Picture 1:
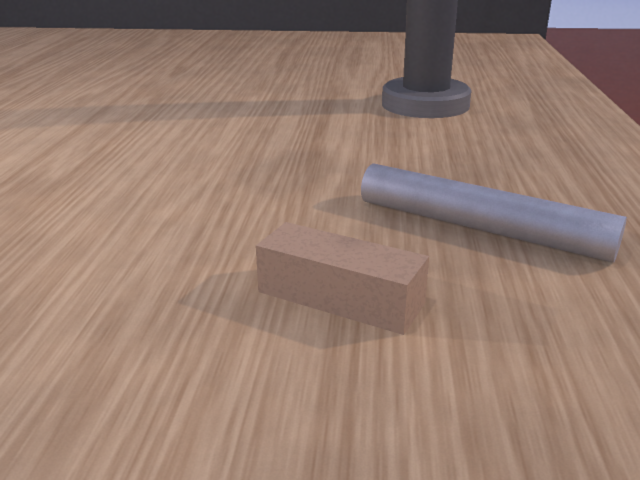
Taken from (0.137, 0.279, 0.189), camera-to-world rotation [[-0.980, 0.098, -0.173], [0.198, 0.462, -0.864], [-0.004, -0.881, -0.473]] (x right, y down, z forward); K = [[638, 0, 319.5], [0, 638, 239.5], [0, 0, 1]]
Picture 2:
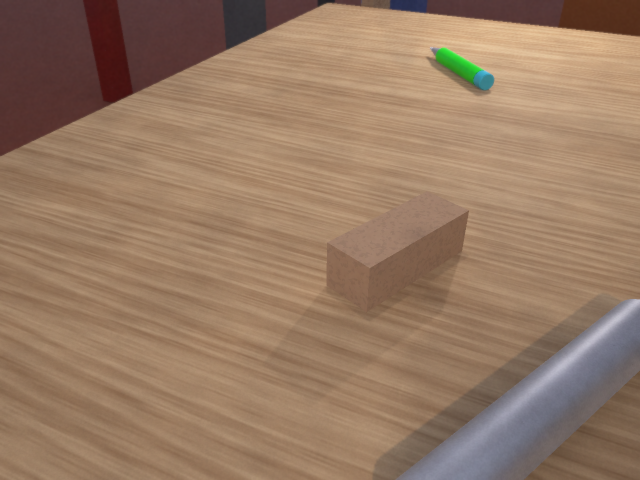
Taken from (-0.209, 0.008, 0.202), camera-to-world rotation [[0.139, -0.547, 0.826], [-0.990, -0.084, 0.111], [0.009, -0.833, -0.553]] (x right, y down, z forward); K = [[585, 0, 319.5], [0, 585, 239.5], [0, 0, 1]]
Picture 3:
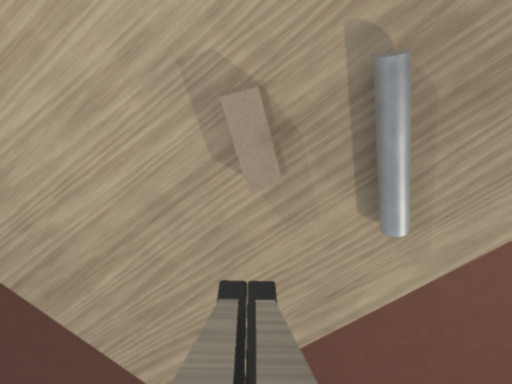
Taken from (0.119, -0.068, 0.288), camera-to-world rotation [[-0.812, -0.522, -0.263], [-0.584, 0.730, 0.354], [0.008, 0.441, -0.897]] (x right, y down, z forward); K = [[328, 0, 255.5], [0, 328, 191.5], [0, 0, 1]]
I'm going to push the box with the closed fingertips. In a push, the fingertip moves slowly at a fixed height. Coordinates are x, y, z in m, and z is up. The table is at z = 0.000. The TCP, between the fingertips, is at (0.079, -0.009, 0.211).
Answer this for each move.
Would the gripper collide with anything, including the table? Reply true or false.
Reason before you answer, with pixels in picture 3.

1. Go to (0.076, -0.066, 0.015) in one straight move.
Path of the gripper's tip: (247, 288) to (295, 68)
Height above the table: 0.211 m to 0.015 m
Nothing is in the way.
Answer: false
